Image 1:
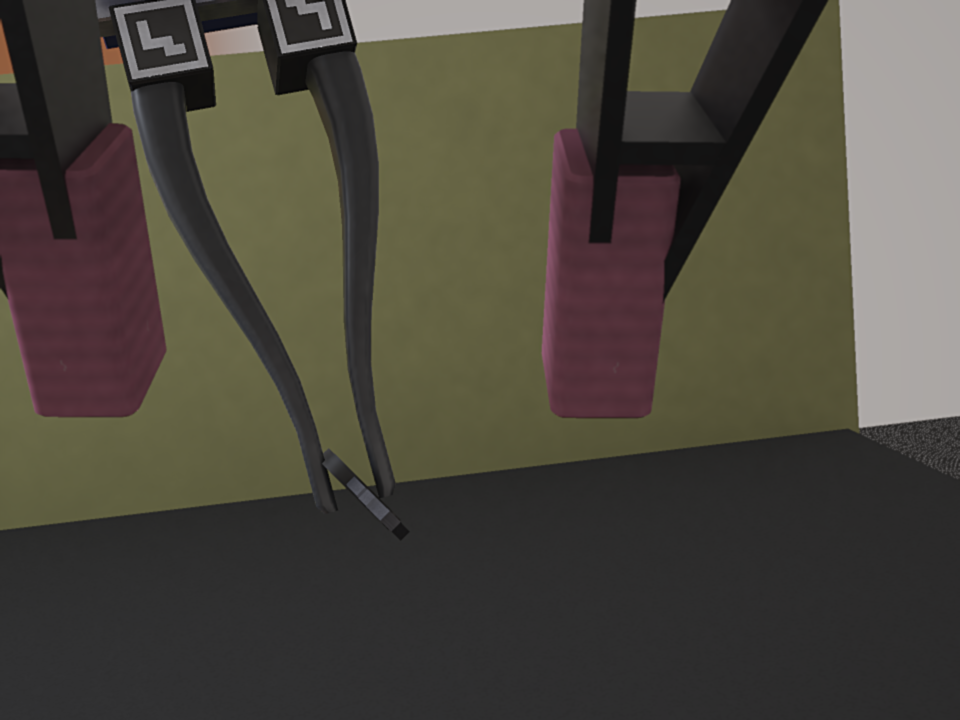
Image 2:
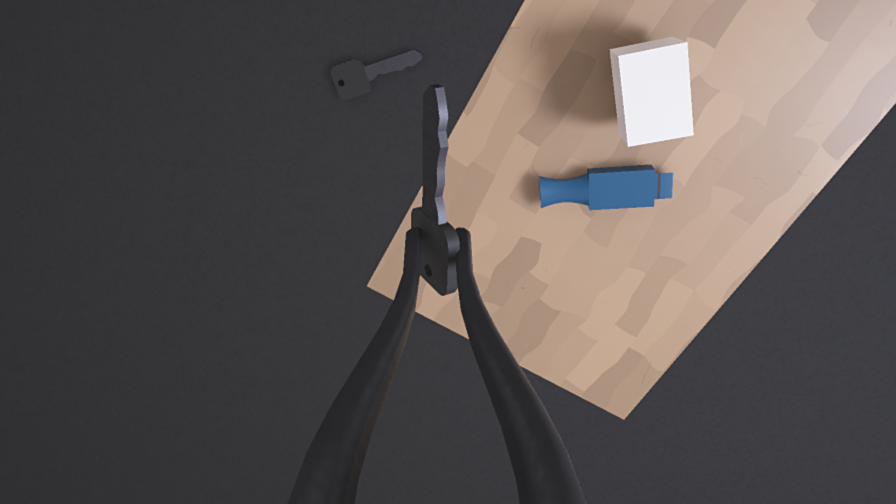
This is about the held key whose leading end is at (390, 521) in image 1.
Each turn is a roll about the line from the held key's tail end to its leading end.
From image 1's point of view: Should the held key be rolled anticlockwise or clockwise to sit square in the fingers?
Clockwise
